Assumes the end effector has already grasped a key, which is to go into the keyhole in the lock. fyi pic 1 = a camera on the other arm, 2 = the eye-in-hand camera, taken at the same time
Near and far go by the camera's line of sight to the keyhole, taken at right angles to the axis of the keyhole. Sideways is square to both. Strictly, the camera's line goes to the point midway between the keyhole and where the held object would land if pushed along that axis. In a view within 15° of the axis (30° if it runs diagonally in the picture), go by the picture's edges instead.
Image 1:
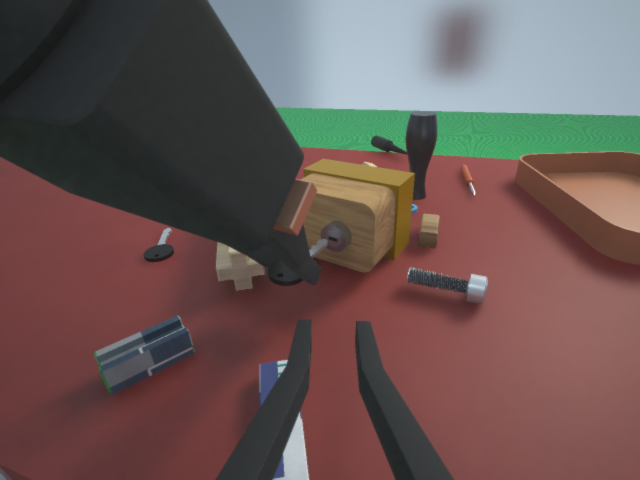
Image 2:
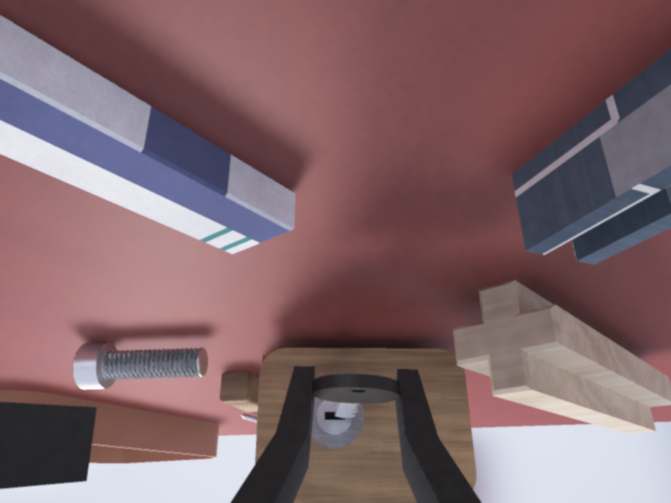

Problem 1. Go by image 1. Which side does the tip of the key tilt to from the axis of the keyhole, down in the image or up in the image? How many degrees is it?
0°
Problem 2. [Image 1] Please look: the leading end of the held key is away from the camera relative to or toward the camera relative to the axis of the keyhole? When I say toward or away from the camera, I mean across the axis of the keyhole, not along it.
Away
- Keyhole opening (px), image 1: [333, 239]
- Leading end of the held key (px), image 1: [325, 240]
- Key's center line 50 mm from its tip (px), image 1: [281, 276]
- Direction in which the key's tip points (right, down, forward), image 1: [0.55, -0.44, 0.72]
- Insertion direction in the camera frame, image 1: [0.55, -0.44, 0.72]
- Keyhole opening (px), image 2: [334, 415]
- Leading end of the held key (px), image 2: [344, 414]
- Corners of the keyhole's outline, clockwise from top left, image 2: [324, 411], [344, 411], [345, 419], [324, 419]
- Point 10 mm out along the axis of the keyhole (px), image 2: [336, 411]
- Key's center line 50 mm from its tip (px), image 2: [357, 385]
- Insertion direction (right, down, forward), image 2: [-0.06, 0.43, 0.90]
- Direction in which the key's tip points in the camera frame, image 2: [-0.06, 0.43, 0.90]
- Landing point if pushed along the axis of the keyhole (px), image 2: [343, 416]
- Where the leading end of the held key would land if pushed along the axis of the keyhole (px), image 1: [329, 237]
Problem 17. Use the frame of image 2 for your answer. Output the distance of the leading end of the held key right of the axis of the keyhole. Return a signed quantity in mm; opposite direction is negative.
3.2
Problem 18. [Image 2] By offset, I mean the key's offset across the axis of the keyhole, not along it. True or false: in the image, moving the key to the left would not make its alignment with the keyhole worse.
True
